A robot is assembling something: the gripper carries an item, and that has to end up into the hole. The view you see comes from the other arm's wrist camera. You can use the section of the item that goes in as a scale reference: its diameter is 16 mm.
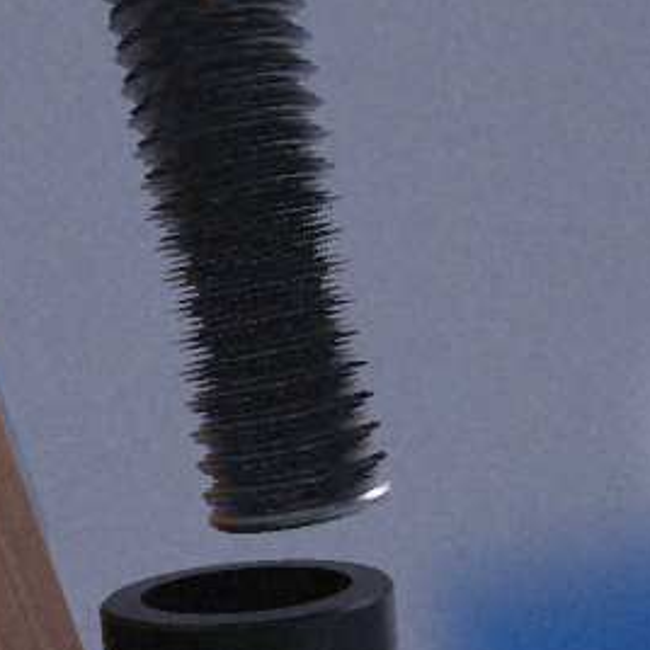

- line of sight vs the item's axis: 80°
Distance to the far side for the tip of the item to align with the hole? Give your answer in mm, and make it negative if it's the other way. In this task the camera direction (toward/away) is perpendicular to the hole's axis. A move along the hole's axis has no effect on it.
-0.8
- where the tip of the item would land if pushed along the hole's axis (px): (307, 581)
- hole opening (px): (246, 588)
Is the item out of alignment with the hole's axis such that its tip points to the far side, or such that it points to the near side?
far side
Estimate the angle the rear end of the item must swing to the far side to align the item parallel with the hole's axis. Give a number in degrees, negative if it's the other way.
2
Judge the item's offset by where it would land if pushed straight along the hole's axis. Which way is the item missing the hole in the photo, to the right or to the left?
It's missing it to the right.
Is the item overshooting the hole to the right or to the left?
right
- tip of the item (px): (301, 509)
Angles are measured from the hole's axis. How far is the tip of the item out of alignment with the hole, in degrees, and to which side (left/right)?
6 degrees, right
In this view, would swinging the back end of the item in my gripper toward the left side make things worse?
Yes
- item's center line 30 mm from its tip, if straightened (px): (271, 141)
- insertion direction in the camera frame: [0.09, 0.99, 0.06]
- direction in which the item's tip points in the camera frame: [0.19, 0.98, 0.09]
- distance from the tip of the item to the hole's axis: 5.1 mm
